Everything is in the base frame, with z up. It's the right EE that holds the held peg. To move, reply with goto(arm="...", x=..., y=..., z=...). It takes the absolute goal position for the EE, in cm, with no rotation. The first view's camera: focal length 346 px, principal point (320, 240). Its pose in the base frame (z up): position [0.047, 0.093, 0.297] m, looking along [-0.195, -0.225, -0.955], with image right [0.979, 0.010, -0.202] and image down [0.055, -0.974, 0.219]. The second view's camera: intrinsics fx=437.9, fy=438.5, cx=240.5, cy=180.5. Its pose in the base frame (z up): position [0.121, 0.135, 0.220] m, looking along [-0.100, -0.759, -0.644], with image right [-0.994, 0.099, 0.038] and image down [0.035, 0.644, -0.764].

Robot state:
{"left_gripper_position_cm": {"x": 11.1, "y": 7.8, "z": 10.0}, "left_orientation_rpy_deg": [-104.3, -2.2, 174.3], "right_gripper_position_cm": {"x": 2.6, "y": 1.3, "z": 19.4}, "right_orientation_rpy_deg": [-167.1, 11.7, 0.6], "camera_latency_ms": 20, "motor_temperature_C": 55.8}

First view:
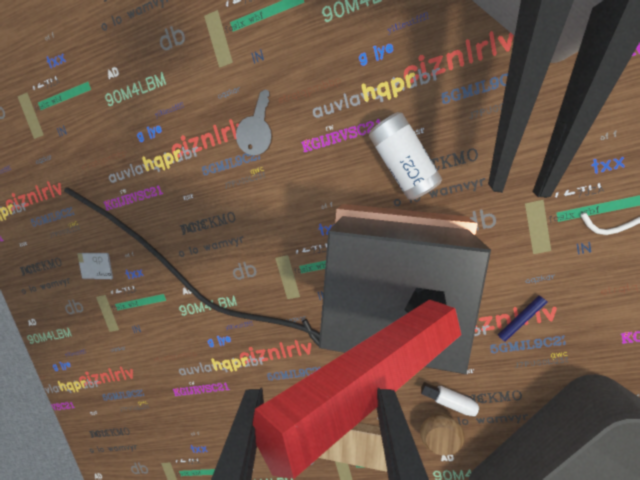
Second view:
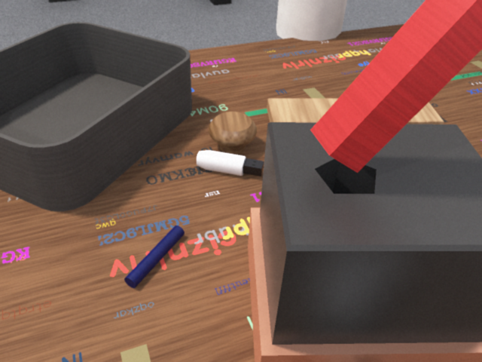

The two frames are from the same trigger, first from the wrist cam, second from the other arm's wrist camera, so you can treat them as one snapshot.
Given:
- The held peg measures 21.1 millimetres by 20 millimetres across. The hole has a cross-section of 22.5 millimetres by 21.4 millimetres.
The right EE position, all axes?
{"x": 2.6, "y": 1.3, "z": 19.4}
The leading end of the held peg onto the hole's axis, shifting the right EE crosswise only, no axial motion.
goto(arm="right", x=2.0, y=1.5, z=19.4)
